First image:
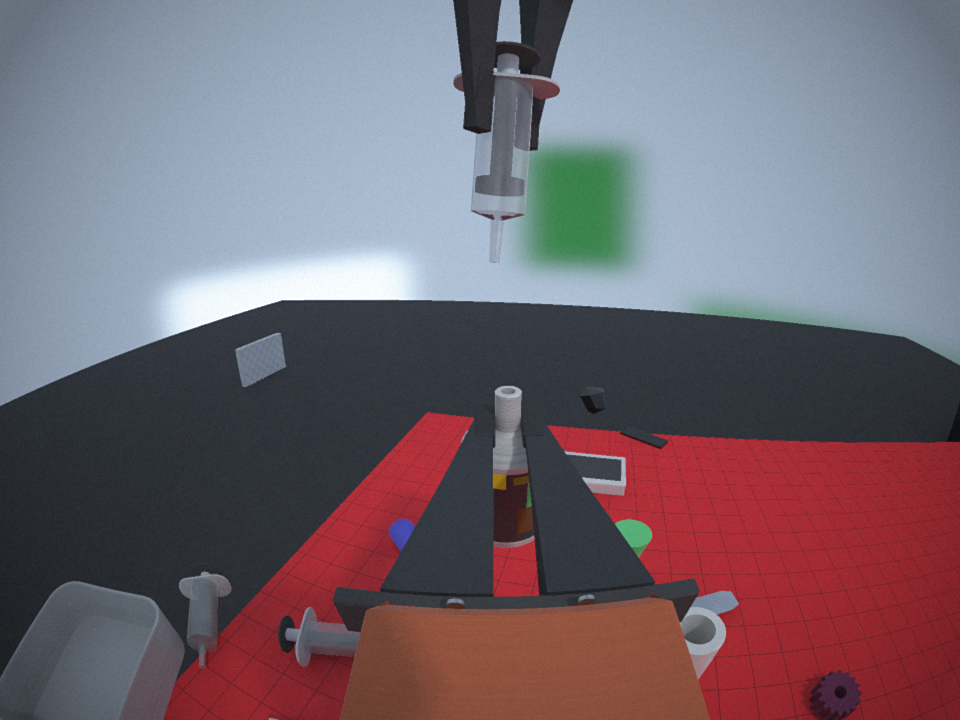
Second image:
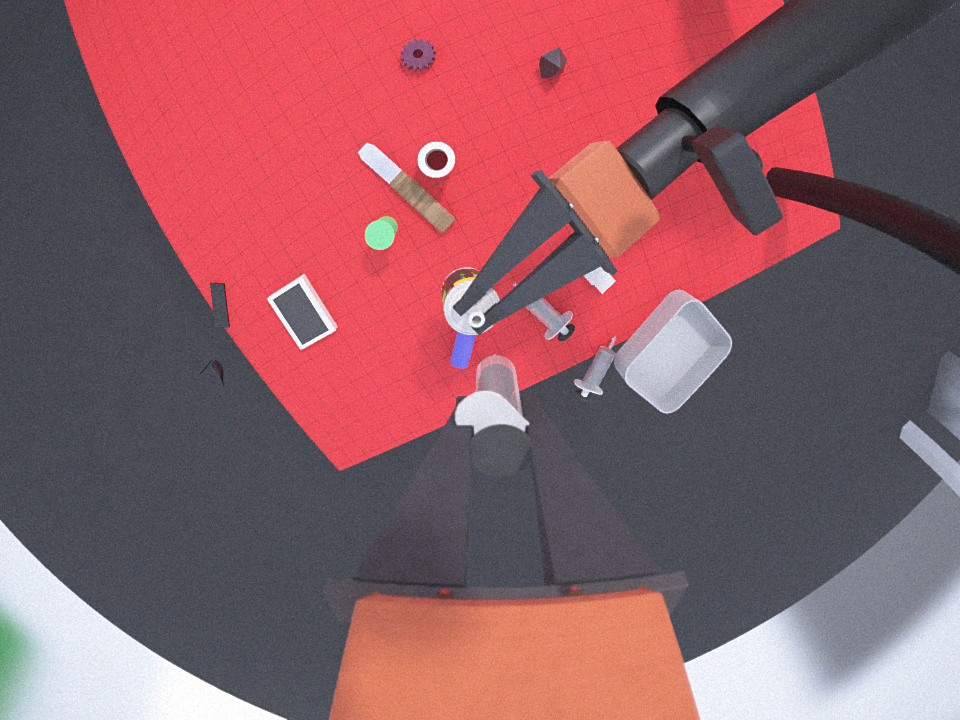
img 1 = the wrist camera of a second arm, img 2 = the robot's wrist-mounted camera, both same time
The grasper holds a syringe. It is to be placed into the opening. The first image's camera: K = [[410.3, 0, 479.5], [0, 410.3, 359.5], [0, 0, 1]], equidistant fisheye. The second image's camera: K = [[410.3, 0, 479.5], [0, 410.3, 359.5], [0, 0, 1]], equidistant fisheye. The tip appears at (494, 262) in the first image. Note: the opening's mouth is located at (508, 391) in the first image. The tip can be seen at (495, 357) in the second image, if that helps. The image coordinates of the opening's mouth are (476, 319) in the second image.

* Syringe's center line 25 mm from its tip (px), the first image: (498, 204)
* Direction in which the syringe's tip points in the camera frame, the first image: [-0.07, 0.96, 0.27]
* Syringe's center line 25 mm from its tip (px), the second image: (496, 376)
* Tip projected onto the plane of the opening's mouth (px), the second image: (482, 325)
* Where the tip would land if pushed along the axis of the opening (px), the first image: (495, 391)
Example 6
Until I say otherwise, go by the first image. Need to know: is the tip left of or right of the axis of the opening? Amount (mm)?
6.1 mm left
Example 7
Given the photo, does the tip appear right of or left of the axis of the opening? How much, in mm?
6.1 mm left
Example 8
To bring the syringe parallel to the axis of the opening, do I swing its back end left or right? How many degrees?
5° left
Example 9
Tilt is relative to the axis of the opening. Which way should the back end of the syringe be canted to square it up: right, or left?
It should be canted left.
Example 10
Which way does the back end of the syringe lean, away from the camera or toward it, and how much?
Away from the camera, 6 degrees.
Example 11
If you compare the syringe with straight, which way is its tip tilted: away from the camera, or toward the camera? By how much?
Toward the camera, 6 degrees
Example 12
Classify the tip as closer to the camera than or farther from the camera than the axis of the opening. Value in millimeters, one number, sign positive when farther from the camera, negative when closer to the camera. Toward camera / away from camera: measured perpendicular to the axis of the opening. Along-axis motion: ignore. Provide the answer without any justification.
-0.4
